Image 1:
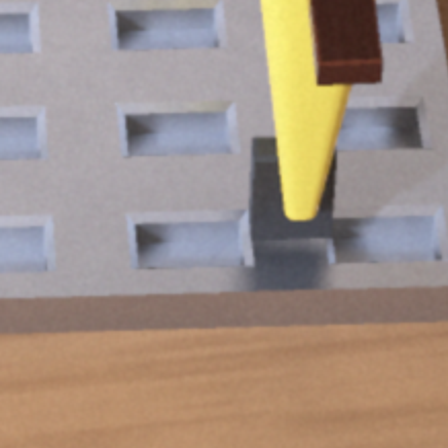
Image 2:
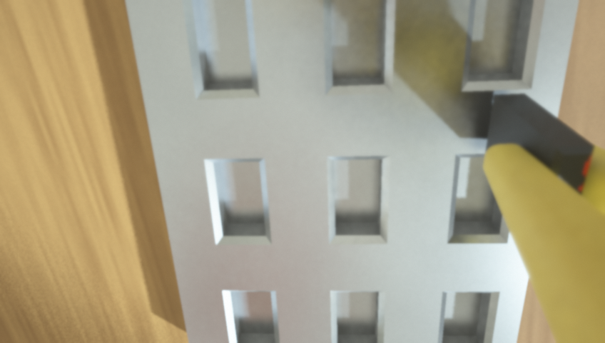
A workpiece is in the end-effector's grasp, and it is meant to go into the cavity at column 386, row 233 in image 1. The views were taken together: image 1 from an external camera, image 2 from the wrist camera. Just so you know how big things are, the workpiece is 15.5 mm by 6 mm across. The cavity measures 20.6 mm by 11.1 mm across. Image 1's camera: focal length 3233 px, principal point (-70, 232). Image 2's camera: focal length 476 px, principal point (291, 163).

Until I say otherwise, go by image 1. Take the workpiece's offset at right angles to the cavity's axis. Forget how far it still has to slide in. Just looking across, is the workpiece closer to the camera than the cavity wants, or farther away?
closer
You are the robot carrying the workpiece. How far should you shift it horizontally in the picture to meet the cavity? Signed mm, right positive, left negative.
+18 mm
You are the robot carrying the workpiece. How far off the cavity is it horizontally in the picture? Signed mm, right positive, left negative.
-18 mm
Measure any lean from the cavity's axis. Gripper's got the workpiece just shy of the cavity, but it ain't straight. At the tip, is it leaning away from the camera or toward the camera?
Away
